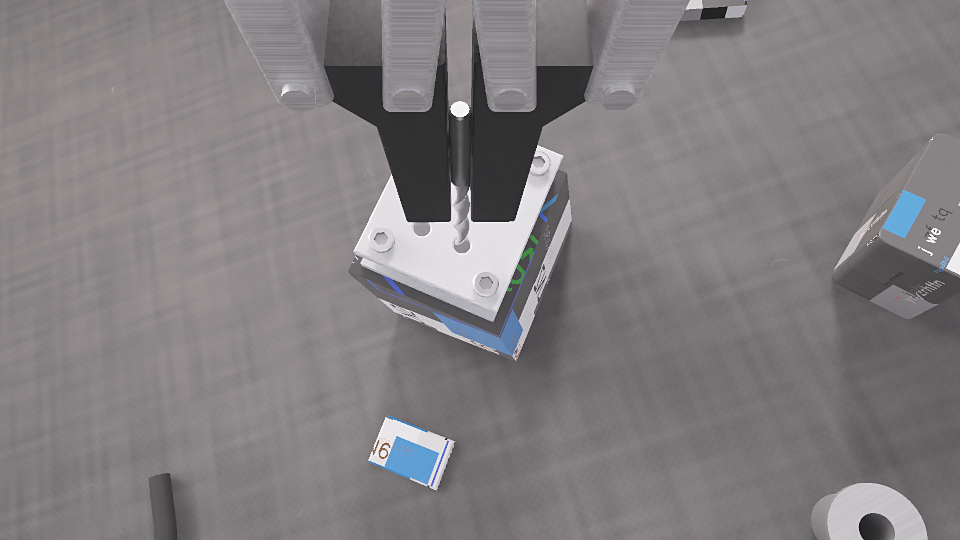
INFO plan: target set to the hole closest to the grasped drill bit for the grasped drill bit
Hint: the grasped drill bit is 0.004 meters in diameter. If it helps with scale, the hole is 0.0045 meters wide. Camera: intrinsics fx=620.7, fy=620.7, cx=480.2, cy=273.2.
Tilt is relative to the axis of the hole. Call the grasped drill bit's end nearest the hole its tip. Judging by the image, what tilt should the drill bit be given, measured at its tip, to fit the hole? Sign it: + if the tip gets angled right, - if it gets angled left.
-2°

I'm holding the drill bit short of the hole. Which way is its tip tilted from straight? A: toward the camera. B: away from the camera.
A

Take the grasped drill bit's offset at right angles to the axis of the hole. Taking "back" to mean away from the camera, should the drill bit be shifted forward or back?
back
